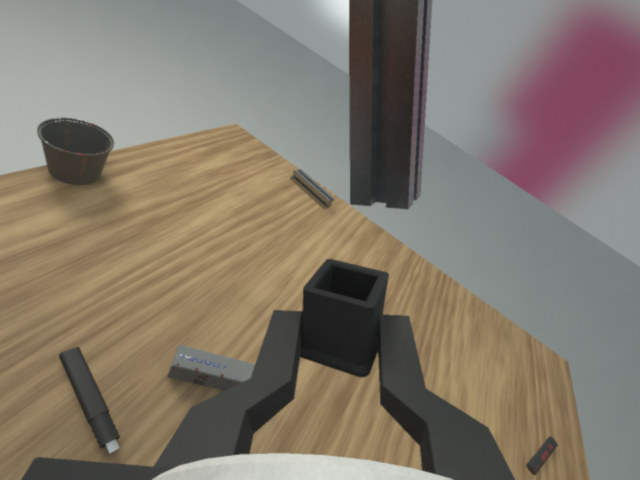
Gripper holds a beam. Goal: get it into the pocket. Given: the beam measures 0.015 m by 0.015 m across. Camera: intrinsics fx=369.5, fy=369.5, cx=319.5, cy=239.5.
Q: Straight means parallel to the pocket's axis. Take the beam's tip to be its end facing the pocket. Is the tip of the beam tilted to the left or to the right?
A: The tip is tilted to the right.

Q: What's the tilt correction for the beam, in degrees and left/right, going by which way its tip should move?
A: 6° left

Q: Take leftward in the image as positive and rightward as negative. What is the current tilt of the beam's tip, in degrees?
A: -6°

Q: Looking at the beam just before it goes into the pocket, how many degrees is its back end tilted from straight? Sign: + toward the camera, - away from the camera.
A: -5°

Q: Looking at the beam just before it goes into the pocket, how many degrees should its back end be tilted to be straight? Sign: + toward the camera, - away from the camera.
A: +5°

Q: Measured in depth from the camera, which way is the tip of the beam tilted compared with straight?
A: Toward the camera

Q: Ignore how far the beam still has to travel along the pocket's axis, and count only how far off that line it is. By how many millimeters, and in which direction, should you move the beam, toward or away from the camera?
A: 1.5 mm away from the camera

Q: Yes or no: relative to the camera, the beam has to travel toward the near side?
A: No

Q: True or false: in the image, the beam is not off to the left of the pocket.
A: True

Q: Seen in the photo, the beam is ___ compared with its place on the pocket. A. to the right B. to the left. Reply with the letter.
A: A

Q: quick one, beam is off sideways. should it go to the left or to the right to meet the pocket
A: to the left
